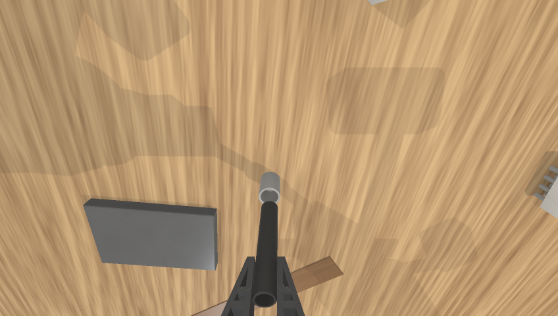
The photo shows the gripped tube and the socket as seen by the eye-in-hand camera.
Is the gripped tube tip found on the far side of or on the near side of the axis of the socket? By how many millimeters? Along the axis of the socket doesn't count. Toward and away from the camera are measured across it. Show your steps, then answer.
Tip at (269, 207), socket at (269, 196)
Gap along the axis ≈ 12.5 mm
Pushed straight in, it lands at (270, 196)
Its miss has a component of 0.7 px to the near side
Scale that way ≈ 1.19 px/mm
Offset = 0.7 / 1.19 = 0.6 mm
So: 0.6 mm to the near side
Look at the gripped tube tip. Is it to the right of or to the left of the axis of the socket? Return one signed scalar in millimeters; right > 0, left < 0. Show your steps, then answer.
Tip at (269, 207), socket at (269, 196)
Gap along the axis ≈ 12.5 mm
Pushed straight in, it lands at (270, 196)
Its miss has a component of 0.7 px right
Scale that way ≈ 1.45 px/mm
Offset = 0.7 / 1.45 = 0.5 mm
So: +0.5
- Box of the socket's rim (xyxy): [260, 189, 278, 203]
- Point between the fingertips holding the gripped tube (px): (266, 263)
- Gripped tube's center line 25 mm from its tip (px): (267, 236)
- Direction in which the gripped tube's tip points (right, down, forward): [0.00, -0.46, 0.89]
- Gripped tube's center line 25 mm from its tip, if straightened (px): (267, 236)
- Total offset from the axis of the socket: 0.8 mm
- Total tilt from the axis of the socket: 0°
